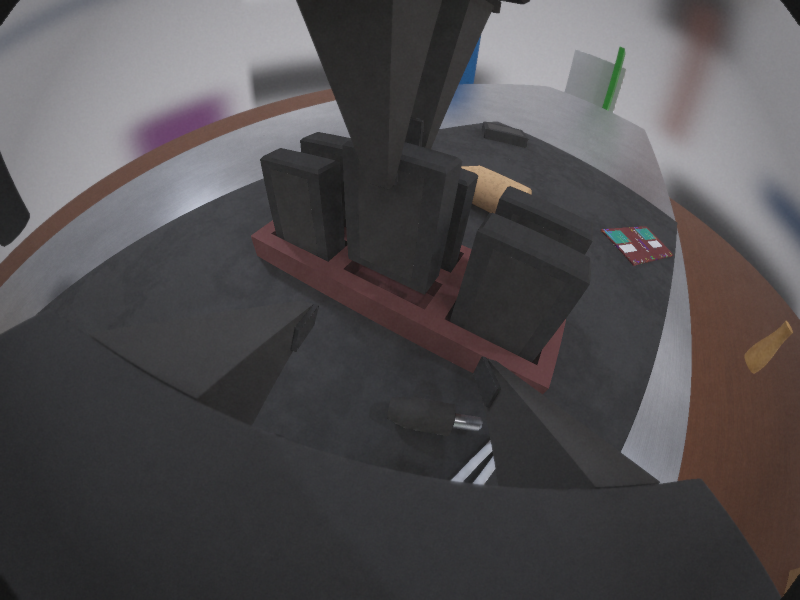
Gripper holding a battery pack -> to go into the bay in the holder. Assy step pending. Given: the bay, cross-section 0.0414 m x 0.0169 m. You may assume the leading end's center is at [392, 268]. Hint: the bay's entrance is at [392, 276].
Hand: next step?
It's lined up and straight, so guide it straight in.
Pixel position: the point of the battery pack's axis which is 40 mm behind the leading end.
[398, 185]
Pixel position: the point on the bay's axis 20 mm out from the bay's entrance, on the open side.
[394, 240]
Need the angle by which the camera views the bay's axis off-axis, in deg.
45 degrees
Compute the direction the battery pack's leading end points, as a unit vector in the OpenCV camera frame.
[-0.06, 0.65, 0.76]
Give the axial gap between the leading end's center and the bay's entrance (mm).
5 mm
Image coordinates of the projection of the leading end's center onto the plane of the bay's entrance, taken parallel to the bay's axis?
[392, 276]
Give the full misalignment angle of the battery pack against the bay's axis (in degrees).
0 degrees
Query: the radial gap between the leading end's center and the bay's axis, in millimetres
0 mm
